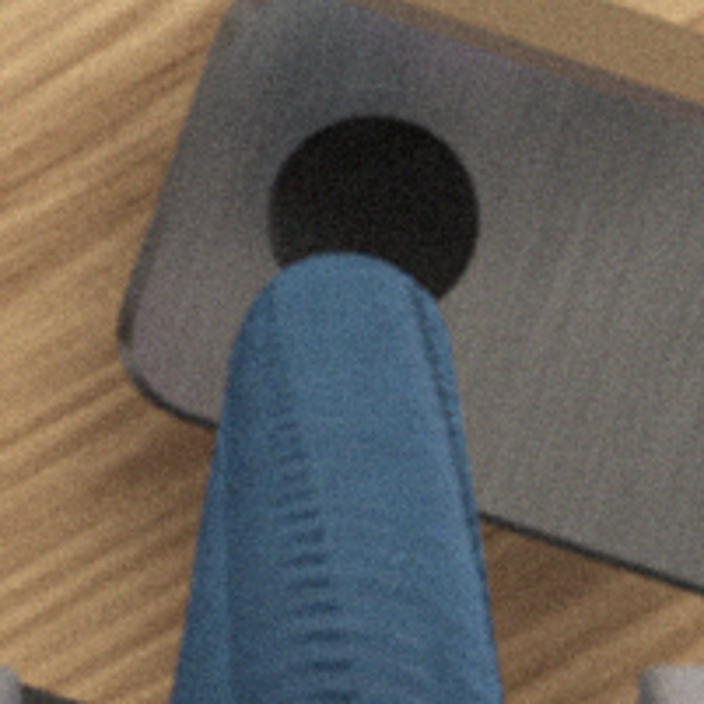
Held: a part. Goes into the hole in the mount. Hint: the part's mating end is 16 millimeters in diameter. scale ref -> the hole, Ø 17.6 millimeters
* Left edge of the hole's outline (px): x=266, y=222
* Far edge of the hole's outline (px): x=375, y=324
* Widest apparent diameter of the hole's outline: 214 px
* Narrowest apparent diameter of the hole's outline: 208 px
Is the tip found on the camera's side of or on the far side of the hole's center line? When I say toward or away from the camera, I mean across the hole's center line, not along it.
Far side
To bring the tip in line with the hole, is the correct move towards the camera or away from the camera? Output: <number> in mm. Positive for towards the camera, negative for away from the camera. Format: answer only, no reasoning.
5
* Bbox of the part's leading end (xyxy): [242, 258, 440, 451]
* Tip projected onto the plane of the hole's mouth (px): x=341, y=278
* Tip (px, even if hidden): x=341, y=355
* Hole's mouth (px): x=373, y=220
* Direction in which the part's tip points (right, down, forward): [0.00, -0.10, 0.99]
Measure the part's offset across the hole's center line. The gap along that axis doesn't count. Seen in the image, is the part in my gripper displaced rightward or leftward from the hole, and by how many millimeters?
Leftward, 3 mm
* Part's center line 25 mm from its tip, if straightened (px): x=340, y=485
